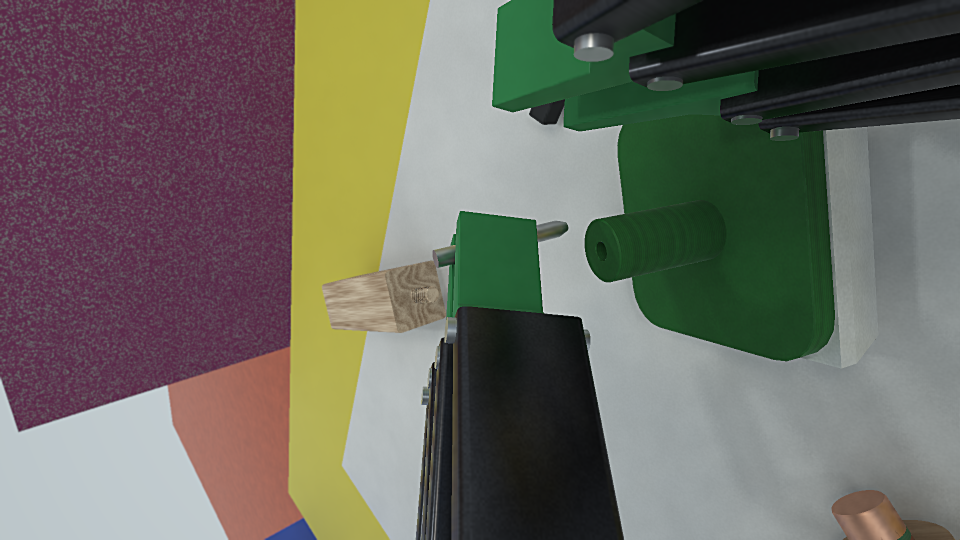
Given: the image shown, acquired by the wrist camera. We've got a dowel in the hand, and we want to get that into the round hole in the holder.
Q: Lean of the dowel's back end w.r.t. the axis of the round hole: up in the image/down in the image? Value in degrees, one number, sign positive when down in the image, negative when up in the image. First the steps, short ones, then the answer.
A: Tip at (565, 226)
30 mm back along its center line: (456, 253)
If it were straight, that would be at (454, 247)
The difference has a component of 6.7 px down in the image
At about 4.2 px/mm, that's 6.7 / 4.2 = 1.6 mm
Its back end leans asin(1.6 / 30) = 3° that way, so its tip points up in the image
Answer: 3

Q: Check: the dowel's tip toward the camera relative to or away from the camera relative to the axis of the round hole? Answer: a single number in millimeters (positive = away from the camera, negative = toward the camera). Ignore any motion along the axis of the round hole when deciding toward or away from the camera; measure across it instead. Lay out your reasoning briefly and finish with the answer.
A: Tip at (565, 226), round hole at (600, 251)
Gap along the axis ≈ 6.4 mm
Pushed straight in, it lands at (587, 222)
Its miss has a component of 7.4 px away from the camera
Scale that way ≈ 2.06 px/mm
Offset = 7.4 / 2.06 = 3.6 mm
Answer: 3.6

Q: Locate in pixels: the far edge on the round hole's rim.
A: (595, 251)

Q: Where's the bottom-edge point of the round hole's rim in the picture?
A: (602, 260)

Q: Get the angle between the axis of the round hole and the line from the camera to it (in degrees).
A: 59°

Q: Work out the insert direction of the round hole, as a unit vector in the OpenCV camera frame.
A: [0.94, -0.19, 0.30]

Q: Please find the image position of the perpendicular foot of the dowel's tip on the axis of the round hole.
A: (578, 255)
